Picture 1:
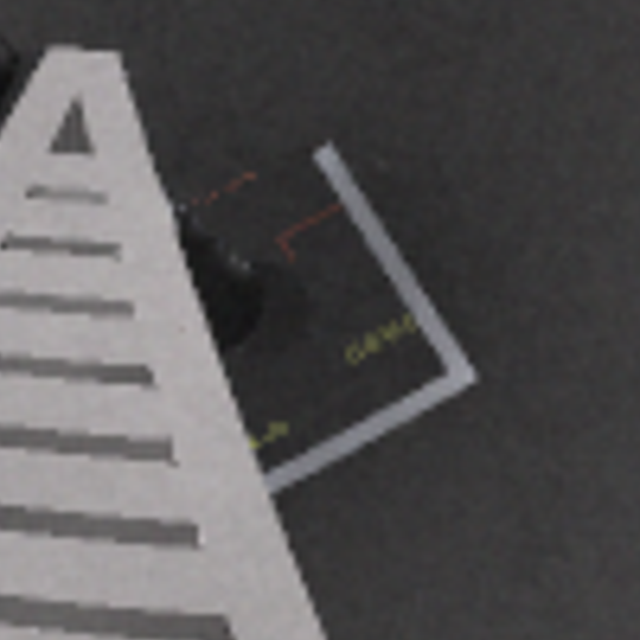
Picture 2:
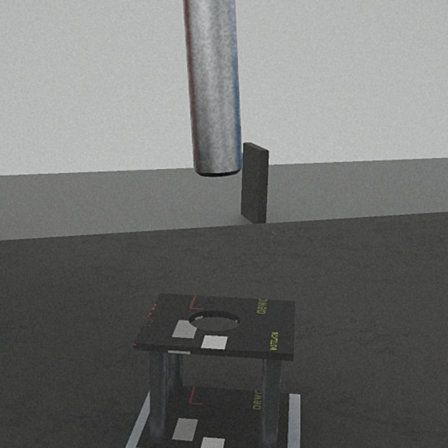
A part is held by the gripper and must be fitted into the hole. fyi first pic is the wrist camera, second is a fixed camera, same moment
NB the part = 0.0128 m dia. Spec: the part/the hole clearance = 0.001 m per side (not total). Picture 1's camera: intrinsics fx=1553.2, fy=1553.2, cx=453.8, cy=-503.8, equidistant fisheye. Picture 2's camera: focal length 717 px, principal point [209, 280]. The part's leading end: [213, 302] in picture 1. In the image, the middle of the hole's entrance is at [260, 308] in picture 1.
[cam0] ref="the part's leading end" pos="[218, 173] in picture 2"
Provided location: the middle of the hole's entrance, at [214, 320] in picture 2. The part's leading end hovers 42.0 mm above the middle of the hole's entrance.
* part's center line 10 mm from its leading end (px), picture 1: [197, 292]
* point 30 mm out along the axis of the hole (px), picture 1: [233, 299]
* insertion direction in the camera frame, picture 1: [0.00, 0.53, 0.85]
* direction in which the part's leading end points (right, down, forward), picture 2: [0.06, 0.95, 0.32]
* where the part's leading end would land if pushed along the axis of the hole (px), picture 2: [215, 322]
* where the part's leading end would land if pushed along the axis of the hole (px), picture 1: [254, 315]
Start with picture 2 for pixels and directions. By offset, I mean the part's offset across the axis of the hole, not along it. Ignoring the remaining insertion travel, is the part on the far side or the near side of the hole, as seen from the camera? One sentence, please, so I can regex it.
It is on the near side.
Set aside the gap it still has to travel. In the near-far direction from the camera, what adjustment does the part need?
Move it farther from the camera.
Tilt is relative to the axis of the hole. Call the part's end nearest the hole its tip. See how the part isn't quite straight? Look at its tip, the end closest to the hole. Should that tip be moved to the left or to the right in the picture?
Left
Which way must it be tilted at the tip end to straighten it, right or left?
left
